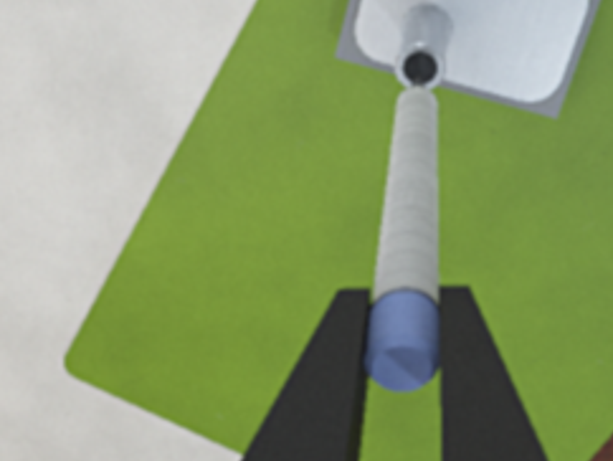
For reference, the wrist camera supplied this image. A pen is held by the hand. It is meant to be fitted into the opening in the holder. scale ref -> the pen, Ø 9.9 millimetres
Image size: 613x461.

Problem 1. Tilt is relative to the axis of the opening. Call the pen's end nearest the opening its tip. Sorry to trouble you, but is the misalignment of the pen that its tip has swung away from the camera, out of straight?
No

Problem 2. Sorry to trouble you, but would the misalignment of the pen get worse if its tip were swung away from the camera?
No

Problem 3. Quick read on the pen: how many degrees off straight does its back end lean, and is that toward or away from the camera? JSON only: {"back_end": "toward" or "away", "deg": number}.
{"back_end": "away", "deg": 3}

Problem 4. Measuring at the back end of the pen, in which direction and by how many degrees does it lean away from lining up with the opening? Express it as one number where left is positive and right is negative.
-3°

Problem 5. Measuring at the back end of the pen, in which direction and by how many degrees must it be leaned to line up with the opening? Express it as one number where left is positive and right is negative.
+3°

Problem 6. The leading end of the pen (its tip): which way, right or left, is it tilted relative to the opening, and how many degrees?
Left, 3°
